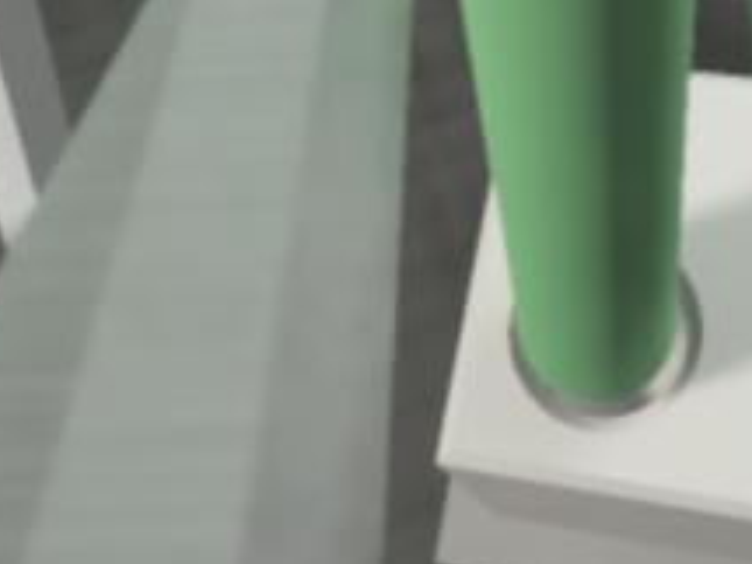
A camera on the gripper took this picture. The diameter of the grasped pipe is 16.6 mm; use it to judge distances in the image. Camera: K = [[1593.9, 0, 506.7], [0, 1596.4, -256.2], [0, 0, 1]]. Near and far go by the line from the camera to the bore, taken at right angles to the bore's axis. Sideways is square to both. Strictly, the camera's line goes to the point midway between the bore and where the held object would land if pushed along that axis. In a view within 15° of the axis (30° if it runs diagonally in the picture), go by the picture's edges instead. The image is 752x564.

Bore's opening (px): [604, 327]
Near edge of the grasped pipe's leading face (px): [633, 393]
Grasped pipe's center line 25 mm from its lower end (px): [591, 225]
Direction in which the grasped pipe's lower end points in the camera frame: [0.06, 0.63, 0.78]
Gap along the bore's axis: 4.2 mm
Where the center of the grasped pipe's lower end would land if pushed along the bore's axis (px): [602, 330]
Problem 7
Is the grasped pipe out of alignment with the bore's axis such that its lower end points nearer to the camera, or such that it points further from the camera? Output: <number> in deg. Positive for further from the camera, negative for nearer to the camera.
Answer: -1
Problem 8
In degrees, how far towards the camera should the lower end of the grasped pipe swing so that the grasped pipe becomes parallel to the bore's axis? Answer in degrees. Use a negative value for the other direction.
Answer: -1
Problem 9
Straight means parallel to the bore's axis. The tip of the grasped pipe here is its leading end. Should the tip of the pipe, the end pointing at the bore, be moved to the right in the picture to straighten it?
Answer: Yes
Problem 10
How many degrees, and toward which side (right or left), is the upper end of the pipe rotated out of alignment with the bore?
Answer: 8° to the right
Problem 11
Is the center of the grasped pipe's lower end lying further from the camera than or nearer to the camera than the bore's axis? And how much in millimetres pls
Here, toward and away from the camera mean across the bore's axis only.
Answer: Nearer, 0.2 mm
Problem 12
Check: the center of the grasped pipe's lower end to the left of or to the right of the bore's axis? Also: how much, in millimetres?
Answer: Left, 0.3 mm
